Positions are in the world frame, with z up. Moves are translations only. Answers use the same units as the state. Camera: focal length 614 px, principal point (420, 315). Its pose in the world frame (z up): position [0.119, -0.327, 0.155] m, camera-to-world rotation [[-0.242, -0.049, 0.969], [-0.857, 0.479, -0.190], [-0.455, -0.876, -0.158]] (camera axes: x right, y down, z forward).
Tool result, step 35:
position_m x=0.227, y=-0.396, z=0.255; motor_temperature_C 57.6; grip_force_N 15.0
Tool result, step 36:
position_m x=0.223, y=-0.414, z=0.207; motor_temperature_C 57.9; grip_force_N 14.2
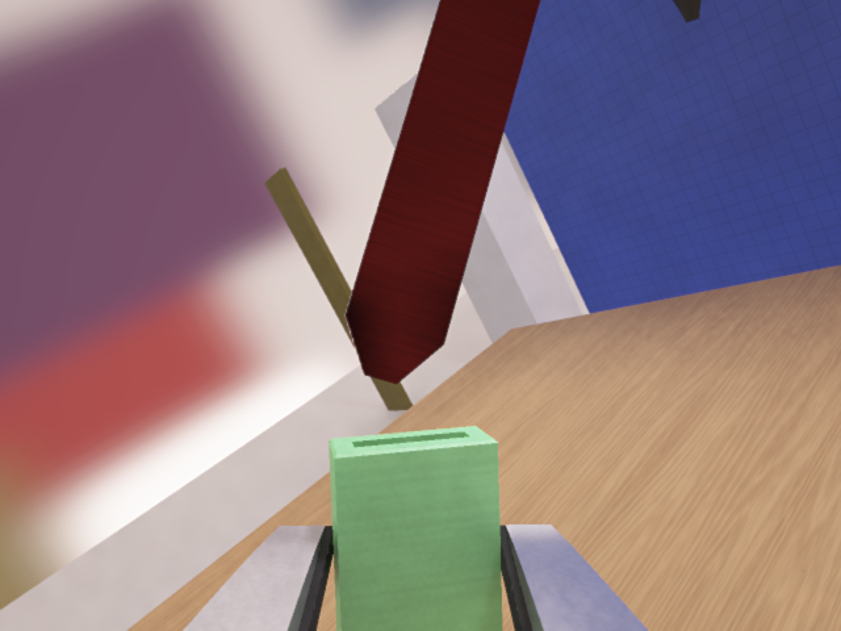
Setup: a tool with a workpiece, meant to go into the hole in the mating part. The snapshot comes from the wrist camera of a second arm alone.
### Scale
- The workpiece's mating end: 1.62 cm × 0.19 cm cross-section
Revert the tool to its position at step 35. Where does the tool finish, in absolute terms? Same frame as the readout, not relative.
x=0.227, y=-0.396, z=0.255

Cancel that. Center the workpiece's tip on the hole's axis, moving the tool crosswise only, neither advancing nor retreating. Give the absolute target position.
x=0.219, y=-0.417, z=0.205

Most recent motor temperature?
57.9 C
